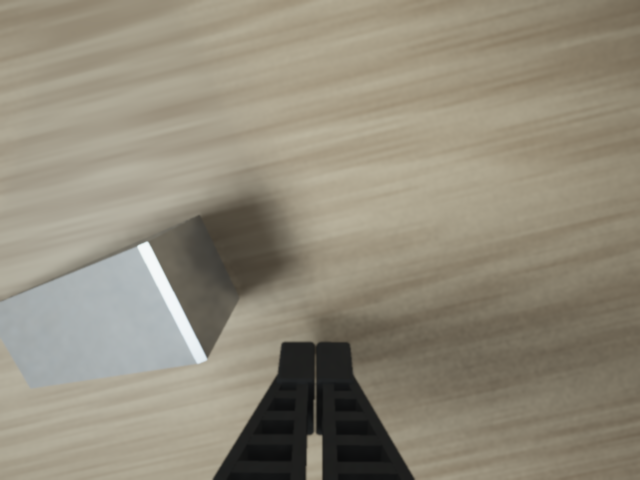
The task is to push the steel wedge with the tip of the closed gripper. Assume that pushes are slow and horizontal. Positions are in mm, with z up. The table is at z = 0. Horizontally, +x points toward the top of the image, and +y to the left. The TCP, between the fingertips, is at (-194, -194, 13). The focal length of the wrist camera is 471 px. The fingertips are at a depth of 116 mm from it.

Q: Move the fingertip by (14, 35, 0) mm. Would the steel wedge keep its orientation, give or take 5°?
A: No
